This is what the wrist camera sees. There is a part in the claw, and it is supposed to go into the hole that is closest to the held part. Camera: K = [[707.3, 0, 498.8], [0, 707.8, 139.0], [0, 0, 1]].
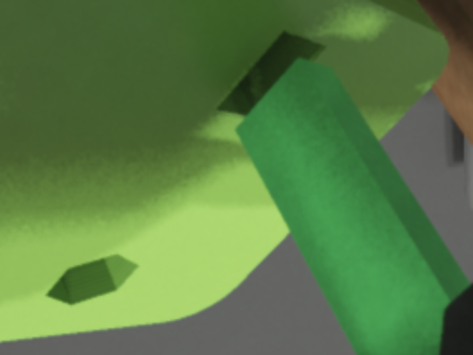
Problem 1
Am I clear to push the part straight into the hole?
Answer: Yes. It's lined up and straight, so slide it straight in.
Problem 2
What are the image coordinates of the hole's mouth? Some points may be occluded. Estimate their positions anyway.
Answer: [270, 79]
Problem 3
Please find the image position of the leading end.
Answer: [283, 98]
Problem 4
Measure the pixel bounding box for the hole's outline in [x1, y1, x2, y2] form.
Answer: [216, 33, 323, 120]
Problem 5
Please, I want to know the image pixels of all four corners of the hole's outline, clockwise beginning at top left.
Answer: [284, 33], [323, 47], [258, 120], [216, 112]
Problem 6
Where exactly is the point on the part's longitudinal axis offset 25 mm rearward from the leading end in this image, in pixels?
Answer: [414, 319]
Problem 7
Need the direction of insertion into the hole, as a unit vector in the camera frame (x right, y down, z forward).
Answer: [-0.55, -0.74, 0.39]
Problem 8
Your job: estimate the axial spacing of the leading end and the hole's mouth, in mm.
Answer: 2.7 mm
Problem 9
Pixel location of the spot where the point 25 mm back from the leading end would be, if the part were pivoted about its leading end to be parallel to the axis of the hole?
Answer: [414, 318]
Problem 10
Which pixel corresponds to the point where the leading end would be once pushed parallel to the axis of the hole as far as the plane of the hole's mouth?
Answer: [271, 78]
